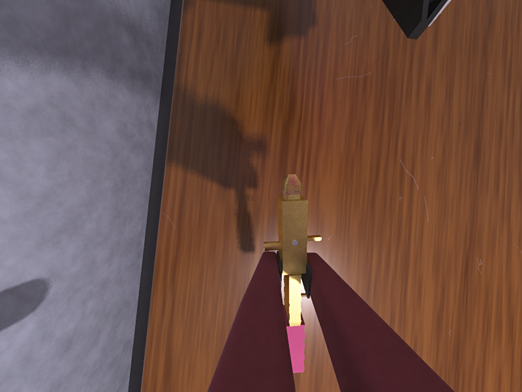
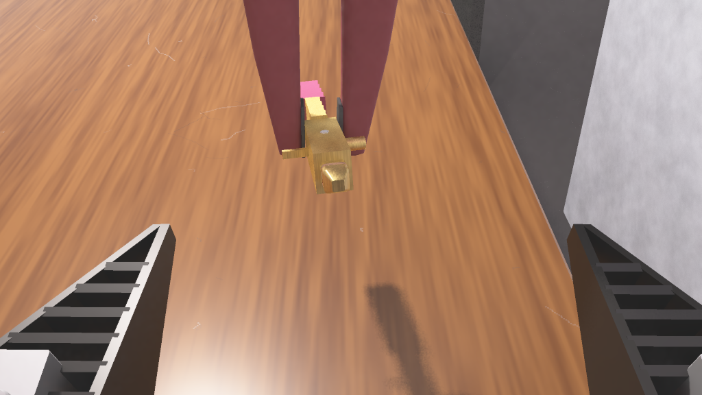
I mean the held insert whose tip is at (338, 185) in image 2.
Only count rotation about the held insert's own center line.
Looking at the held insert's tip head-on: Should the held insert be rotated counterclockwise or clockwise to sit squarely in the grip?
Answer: clockwise
